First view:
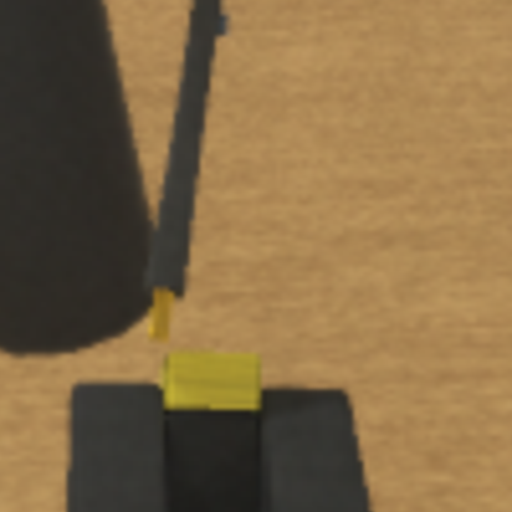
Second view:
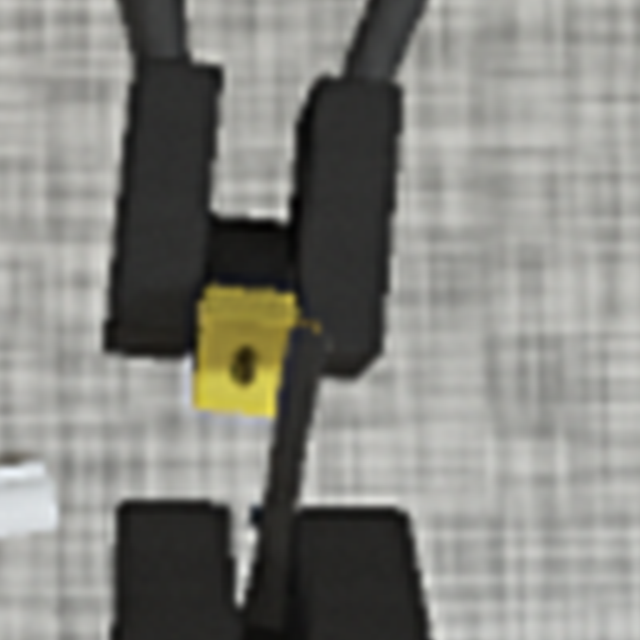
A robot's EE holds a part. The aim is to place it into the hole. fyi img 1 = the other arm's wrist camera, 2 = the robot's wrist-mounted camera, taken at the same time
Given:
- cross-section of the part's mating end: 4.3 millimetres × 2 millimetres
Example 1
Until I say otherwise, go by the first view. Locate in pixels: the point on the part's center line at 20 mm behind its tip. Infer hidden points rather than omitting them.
x=185, y=150

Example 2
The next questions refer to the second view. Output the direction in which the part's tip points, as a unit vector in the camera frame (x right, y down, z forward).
[0.18, -0.46, 0.87]

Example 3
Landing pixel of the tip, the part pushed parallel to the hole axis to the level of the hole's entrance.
x=306, y=332

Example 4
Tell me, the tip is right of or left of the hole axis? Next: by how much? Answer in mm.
right, 6.5 mm

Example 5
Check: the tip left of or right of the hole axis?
right

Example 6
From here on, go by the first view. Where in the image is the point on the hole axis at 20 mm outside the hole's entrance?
x=214, y=172

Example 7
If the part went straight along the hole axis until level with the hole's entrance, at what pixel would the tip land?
x=157, y=350

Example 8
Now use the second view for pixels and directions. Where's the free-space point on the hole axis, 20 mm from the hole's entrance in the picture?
x=247, y=472

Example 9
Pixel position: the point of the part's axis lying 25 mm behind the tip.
x=286, y=466

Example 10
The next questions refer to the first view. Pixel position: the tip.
x=157, y=338

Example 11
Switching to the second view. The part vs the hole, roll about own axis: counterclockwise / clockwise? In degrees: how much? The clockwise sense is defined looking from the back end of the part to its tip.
Hard to tell from this view: somewhere between 21.0° clockwise and 20.0° counterclockwise. A closer look or another angle would help.

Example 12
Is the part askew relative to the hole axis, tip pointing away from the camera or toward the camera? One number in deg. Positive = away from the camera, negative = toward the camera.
+1.5

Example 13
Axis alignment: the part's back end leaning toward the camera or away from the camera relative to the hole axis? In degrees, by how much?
toward, 1.5°

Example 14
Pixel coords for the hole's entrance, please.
x=244, y=367

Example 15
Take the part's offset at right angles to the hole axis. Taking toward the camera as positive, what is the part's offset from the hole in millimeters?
3.7 mm

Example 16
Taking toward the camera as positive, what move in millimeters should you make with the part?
-3.7 mm

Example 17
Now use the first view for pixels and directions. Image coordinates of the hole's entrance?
x=210, y=358

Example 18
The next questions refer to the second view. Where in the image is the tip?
x=307, y=338
